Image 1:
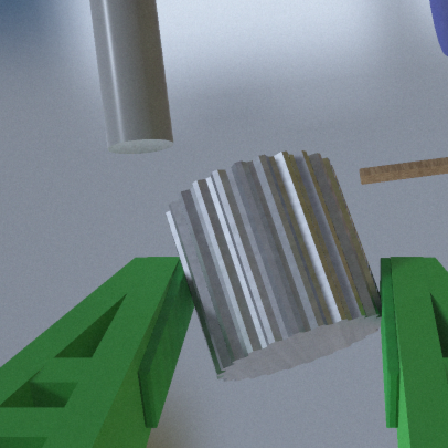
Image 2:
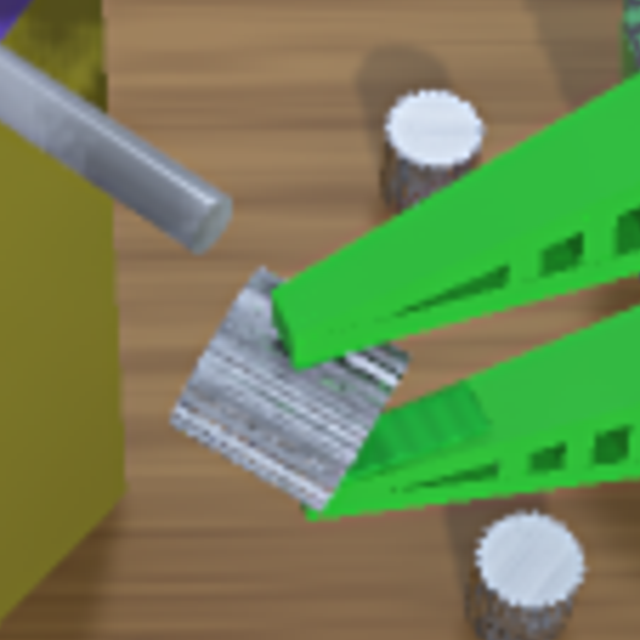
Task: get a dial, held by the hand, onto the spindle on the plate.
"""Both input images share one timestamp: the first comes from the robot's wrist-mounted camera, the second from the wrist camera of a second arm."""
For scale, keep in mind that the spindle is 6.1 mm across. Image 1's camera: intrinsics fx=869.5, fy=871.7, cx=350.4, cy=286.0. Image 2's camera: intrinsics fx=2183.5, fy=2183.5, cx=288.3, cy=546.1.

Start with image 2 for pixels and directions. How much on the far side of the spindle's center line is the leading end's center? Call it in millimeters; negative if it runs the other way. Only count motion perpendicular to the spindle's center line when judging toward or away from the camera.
+5

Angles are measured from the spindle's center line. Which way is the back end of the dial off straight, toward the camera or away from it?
Away from the camera, by 16.3°.

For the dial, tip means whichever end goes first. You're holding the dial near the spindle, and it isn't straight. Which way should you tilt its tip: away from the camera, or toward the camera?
away
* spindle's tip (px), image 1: (141, 146)
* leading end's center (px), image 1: (250, 193)
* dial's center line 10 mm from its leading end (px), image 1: (281, 284)
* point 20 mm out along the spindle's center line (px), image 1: (167, 357)
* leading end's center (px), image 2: (215, 345)
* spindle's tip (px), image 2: (212, 225)
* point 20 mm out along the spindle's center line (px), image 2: (382, 340)
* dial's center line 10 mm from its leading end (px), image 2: (305, 398)
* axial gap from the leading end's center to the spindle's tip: 5 mm
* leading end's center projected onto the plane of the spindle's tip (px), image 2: (175, 318)
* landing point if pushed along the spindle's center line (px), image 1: (244, 145)
